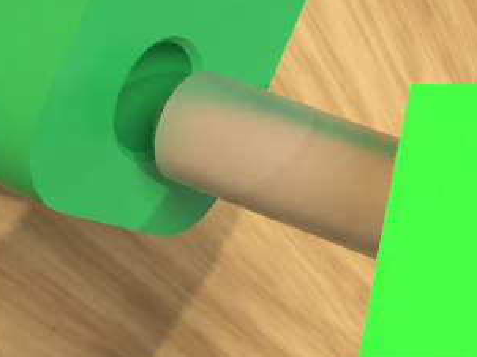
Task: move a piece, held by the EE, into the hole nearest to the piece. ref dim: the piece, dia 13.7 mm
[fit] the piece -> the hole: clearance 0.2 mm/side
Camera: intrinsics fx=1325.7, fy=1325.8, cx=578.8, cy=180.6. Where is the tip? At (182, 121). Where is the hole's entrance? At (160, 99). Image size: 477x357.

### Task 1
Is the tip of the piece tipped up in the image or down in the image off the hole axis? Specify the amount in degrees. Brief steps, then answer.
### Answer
Tip at (182, 121)
20 mm back along its center line: (328, 176)
If it were straight, that would be at (325, 180)
The difference has a component of 4.8 px up in the image
At about 8.86 px/mm, that's 4.8 / 8.86 = 0.5 mm
Its rear end leans asin(0.5 / 20) = 1° that way, so its tip points down in the image
Answer: 1 degree down
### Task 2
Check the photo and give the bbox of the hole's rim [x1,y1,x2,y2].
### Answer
[119, 44, 198, 154]
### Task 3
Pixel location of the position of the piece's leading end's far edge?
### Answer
(205, 130)
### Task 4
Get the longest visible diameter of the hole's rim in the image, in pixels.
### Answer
117
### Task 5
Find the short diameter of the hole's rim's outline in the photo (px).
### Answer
69
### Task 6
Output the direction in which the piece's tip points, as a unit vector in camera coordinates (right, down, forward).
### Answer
[-0.91, -0.32, 0.27]
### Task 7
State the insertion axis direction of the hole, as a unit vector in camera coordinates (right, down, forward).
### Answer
[-0.89, -0.35, 0.29]
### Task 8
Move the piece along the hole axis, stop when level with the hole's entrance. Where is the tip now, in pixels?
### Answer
(151, 108)
